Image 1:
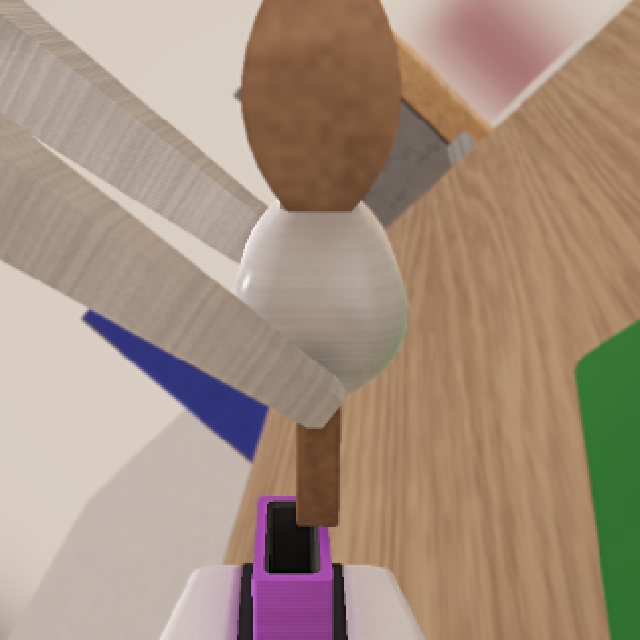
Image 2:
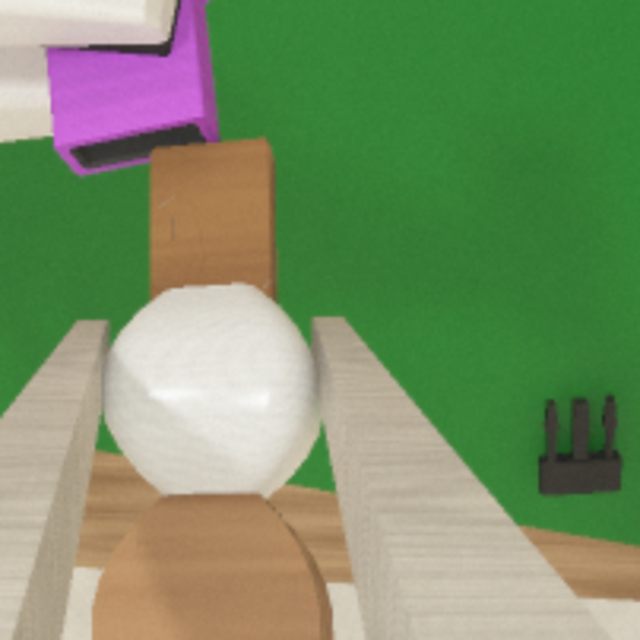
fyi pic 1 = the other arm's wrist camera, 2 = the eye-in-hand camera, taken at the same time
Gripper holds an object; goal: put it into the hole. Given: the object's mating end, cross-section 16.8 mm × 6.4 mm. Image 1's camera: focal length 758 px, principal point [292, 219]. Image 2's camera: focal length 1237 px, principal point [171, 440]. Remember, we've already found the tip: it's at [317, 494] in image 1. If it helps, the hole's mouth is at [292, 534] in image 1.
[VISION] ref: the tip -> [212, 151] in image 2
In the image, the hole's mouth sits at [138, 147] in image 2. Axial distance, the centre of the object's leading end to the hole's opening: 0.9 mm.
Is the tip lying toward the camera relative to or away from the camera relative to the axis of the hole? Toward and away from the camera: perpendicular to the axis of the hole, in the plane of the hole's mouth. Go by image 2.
Away
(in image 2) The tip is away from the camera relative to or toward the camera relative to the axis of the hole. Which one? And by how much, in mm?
2.2 mm away
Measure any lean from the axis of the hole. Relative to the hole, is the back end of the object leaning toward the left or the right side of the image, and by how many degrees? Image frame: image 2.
Toward the left side, 5 degrees
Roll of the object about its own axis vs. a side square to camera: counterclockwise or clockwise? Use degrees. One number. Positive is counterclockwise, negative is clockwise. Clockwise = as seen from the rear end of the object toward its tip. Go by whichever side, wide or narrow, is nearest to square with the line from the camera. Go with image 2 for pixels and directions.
+10
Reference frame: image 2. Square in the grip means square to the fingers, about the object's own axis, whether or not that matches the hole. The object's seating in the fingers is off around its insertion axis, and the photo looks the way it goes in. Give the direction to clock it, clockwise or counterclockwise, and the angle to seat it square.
clockwise, 10°
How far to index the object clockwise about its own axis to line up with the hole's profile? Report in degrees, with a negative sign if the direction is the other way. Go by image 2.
-2
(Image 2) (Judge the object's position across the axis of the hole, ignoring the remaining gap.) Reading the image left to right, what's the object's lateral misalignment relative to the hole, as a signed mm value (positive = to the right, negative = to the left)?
+10.2 mm
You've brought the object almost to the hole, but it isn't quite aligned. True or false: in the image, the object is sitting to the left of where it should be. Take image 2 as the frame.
False
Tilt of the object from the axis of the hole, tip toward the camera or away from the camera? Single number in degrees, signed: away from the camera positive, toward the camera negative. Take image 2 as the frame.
-1
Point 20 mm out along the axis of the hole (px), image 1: [291, 408]
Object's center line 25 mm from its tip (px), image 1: [318, 353]
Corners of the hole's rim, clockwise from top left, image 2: [73, 149], [192, 125], [203, 144], [88, 167]
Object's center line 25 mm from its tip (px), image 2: [214, 324]
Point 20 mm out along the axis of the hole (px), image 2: [152, 284]
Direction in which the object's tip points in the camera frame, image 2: [0.00, -0.99, 0.17]
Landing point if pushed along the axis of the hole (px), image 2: [212, 145]
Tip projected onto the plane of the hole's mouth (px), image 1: [317, 499]
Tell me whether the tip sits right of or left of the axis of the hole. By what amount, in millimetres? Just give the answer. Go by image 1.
3.9 mm right
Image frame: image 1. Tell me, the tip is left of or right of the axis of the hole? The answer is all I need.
Right
